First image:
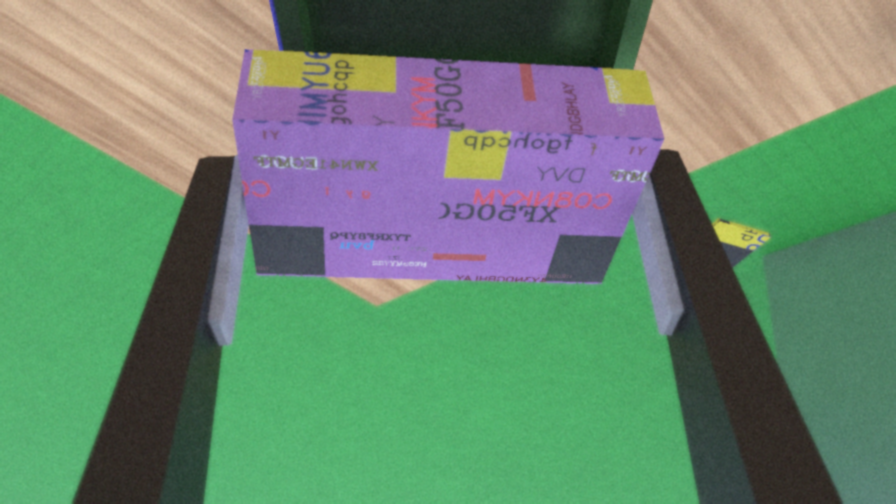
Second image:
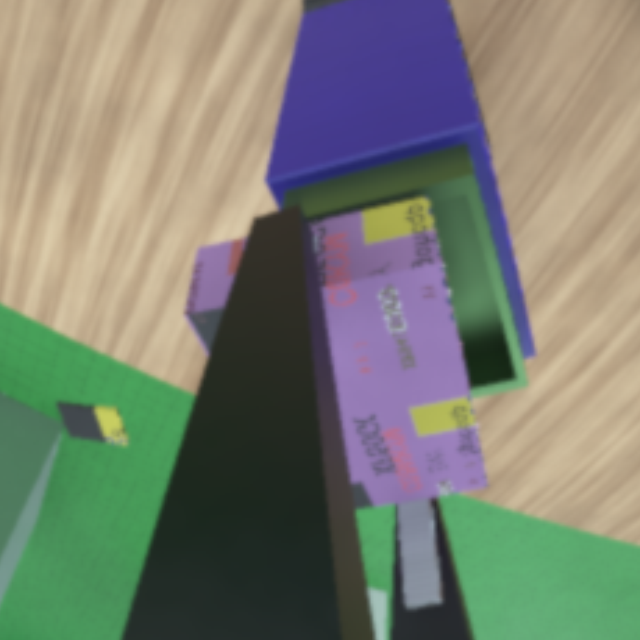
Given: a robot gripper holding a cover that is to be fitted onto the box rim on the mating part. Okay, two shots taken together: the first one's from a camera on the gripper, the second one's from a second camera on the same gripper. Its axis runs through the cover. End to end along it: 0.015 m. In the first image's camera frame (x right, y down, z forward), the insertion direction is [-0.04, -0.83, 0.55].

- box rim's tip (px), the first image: (462, 58)
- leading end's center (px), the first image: (439, 144)
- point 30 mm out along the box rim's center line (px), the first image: (472, 204)
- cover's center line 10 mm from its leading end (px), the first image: (441, 188)
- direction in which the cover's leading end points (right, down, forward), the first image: [-0.04, -0.80, 0.60]
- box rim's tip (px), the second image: (420, 316)
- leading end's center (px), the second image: (357, 351)
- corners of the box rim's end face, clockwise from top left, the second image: (278, 223), (473, 174), (529, 386), (379, 416)
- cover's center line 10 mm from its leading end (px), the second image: (359, 394)
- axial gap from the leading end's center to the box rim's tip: 0.0090 m
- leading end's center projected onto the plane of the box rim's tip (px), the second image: (358, 315)
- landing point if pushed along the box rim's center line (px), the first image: (437, 105)
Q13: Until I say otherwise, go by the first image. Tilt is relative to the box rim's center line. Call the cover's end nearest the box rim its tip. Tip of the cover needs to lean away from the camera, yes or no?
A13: No
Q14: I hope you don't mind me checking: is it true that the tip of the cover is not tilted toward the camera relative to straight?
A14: Yes
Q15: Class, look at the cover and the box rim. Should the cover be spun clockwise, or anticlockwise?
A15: anticlockwise
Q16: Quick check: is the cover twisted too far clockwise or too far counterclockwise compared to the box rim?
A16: clockwise
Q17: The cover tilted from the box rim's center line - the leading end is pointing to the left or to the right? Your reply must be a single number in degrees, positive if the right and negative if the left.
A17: 0
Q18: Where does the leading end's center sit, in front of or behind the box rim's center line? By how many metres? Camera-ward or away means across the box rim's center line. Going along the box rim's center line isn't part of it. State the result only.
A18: behind, 0.0107 m
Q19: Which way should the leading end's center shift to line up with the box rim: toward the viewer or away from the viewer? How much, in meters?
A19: toward, 0.0107 m
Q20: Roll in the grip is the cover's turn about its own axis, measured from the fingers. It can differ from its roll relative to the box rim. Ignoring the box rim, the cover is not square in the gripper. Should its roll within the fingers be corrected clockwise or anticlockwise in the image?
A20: Anticlockwise
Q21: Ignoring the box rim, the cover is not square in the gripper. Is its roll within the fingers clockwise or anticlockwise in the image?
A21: Clockwise
